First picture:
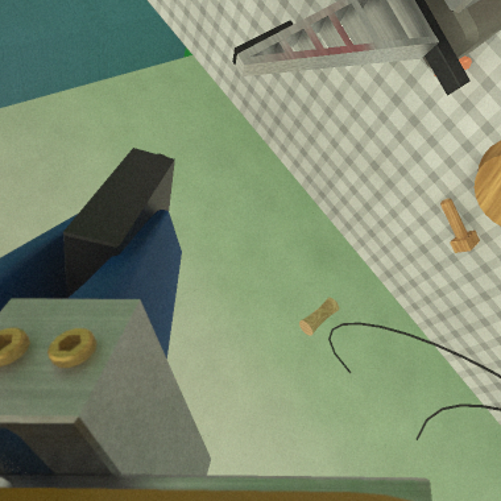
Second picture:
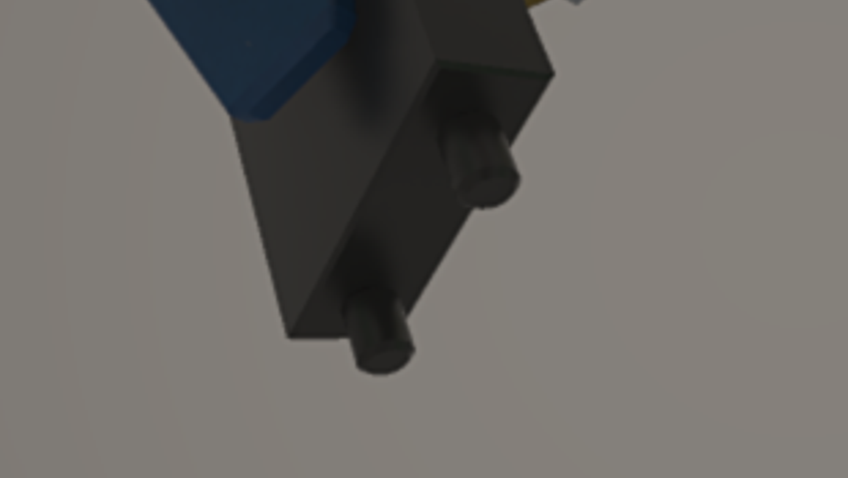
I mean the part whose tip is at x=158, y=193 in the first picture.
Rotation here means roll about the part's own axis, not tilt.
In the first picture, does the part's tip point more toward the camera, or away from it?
Away
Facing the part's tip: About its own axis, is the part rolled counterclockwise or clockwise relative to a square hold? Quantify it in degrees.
Counterclockwise, 19°
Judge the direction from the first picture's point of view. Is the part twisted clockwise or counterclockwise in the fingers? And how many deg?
Clockwise, 19°
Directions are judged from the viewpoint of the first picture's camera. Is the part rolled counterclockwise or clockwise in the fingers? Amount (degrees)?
Clockwise, 19°
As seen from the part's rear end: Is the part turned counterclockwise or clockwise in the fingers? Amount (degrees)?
Clockwise, 19°
